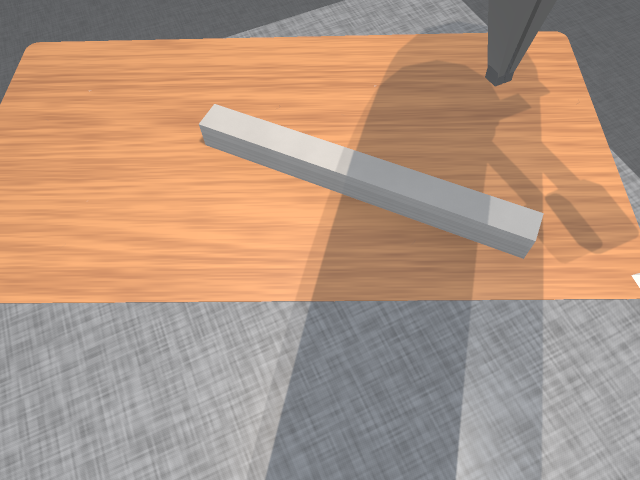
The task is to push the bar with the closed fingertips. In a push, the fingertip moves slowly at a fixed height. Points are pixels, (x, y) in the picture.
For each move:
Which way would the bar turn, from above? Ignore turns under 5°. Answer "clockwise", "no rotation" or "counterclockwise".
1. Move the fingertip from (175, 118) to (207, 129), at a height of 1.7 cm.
no rotation
